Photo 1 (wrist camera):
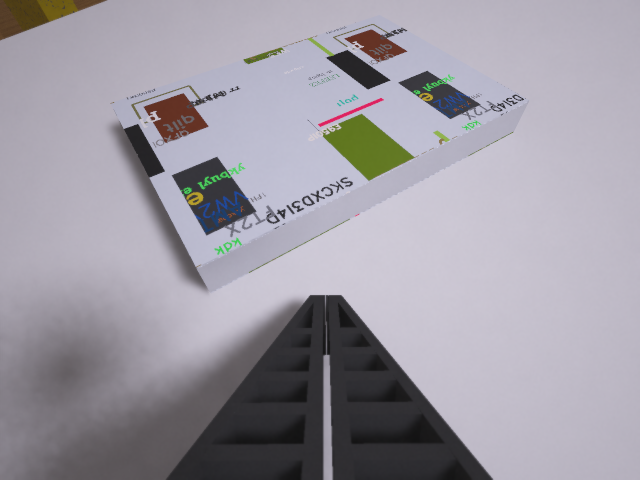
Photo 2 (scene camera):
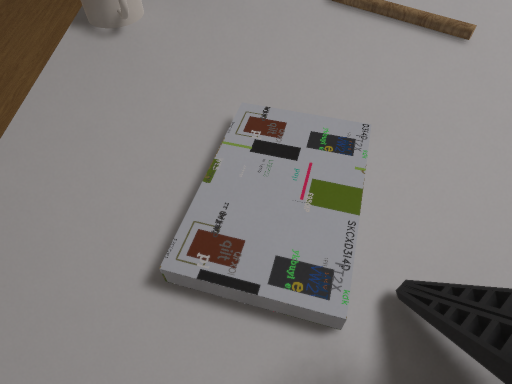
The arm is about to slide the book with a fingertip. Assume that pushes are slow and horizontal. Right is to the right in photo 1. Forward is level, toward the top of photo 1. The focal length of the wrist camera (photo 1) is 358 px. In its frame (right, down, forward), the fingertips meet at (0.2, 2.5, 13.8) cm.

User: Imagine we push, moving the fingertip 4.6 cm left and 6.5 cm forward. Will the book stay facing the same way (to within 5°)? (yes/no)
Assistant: no

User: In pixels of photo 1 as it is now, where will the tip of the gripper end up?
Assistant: (231, 184)

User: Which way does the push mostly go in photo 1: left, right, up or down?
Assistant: up

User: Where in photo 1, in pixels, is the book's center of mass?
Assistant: (317, 118)

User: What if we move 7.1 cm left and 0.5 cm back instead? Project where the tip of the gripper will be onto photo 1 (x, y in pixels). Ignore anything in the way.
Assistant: (139, 318)

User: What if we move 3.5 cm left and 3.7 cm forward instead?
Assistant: (245, 229)

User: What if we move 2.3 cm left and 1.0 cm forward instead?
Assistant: (268, 281)

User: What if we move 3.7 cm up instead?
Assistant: (325, 249)
